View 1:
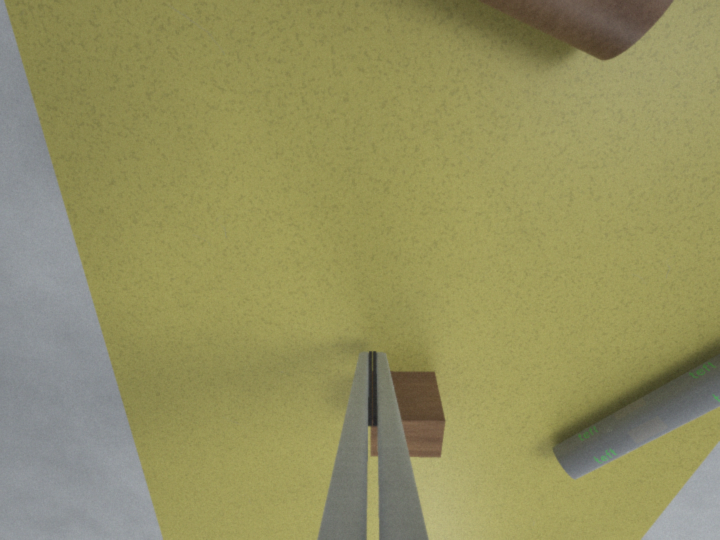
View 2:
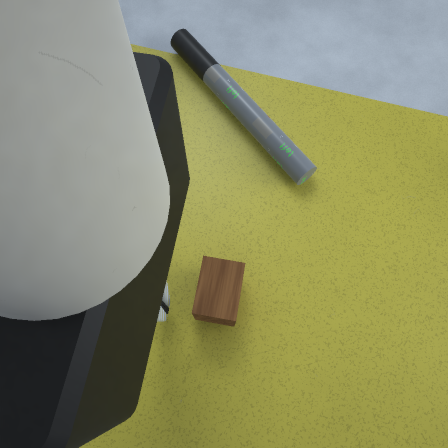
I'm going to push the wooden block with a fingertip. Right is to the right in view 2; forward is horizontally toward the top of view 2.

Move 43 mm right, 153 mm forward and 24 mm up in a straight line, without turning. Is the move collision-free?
Yes
